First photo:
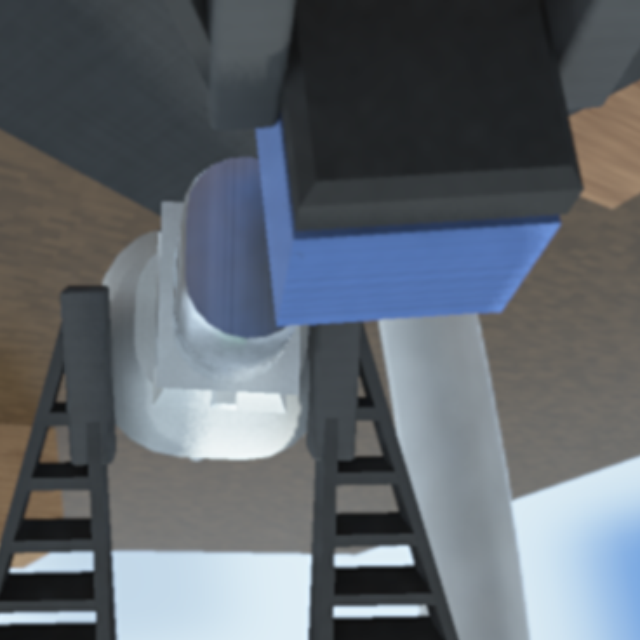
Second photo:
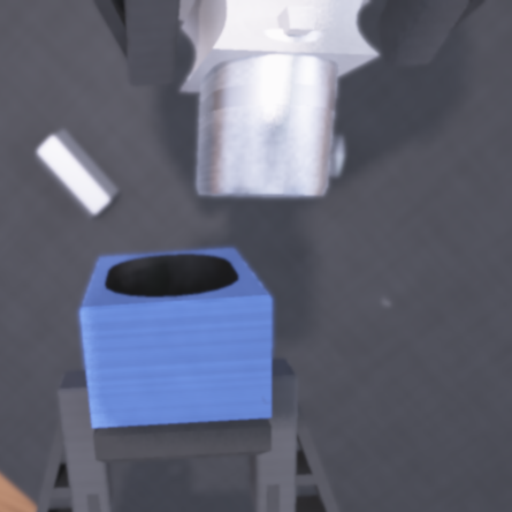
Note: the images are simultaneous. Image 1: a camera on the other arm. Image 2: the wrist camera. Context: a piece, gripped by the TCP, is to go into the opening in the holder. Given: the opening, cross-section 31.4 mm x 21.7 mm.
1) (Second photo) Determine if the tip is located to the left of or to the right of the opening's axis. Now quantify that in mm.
right, 14.5 mm
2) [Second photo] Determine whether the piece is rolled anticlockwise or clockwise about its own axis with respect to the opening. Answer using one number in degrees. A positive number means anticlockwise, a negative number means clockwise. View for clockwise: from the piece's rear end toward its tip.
5
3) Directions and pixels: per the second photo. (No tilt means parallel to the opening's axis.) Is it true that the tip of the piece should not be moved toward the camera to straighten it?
Yes
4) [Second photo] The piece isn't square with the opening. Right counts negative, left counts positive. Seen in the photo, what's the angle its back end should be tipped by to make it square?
4°
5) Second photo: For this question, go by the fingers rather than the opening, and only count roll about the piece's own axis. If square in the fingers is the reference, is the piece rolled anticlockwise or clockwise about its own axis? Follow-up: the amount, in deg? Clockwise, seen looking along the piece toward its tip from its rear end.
anticlockwise, 3°
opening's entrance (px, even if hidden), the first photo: (369, 187)
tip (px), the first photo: (248, 246)
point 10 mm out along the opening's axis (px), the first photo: (355, 232)
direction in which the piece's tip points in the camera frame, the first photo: [0.10, -0.15, -0.98]
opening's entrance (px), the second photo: (170, 272)
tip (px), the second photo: (256, 195)
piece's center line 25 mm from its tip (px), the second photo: (267, 25)
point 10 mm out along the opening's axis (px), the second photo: (166, 212)
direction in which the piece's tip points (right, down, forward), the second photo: [-0.02, 0.97, 0.23]
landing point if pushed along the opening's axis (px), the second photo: (257, 266)
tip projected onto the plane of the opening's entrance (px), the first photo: (253, 195)
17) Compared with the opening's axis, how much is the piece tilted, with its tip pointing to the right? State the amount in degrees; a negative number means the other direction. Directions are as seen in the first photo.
7
